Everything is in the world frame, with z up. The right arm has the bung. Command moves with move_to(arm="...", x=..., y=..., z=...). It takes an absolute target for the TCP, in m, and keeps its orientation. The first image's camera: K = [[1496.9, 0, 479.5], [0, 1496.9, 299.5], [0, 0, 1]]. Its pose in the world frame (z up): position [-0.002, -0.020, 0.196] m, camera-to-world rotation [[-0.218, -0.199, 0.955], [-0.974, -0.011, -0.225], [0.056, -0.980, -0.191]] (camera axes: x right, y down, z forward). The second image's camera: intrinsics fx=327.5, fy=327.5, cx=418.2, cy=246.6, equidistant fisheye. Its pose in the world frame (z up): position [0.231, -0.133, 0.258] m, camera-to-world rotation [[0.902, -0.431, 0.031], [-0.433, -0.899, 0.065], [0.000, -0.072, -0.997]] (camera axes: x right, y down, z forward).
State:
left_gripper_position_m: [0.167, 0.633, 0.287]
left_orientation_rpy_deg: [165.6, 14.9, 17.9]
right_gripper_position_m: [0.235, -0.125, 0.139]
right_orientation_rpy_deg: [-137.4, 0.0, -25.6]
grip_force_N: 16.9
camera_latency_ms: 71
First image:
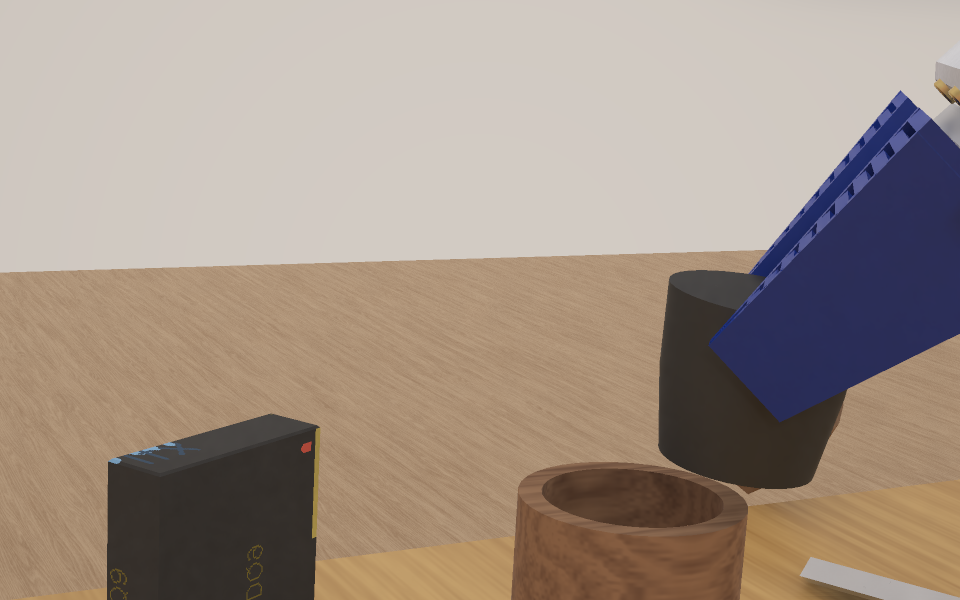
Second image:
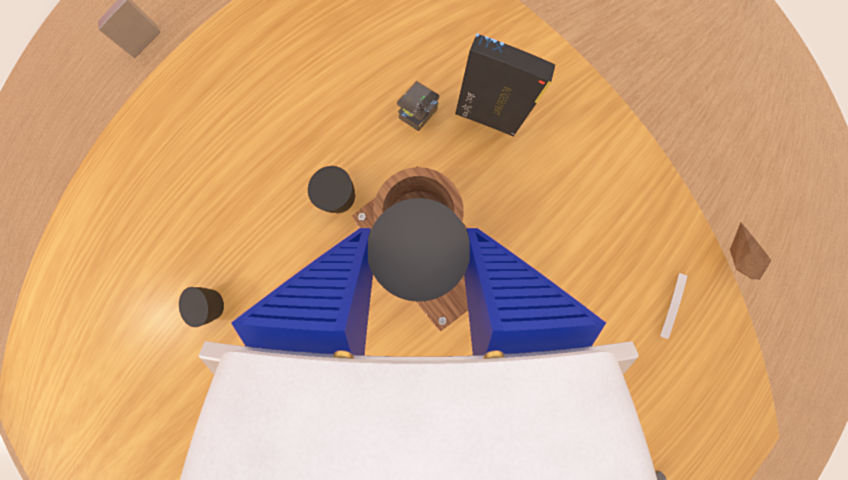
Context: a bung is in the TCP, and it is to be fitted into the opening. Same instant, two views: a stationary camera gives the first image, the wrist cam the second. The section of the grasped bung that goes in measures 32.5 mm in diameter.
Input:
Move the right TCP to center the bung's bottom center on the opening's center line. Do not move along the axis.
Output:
move_to(arm="right", x=0.242, y=-0.109, z=0.139)
